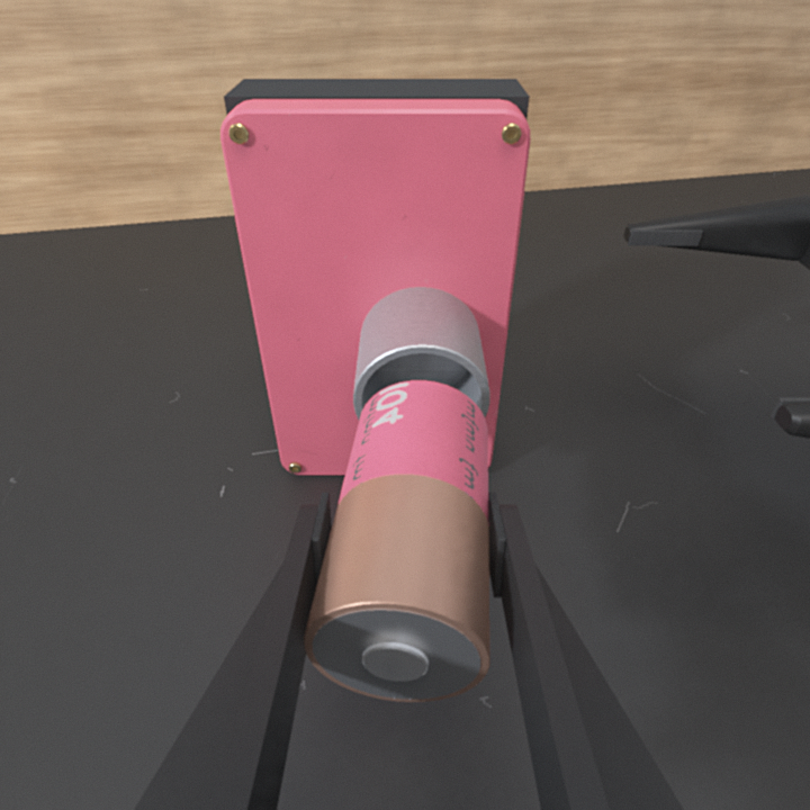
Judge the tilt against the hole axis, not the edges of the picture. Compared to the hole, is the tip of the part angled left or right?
Right.

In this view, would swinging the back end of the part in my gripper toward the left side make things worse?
Yes

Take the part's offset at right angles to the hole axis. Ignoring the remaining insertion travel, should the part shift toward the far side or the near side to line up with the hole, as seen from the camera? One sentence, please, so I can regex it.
It should shift toward the far side.
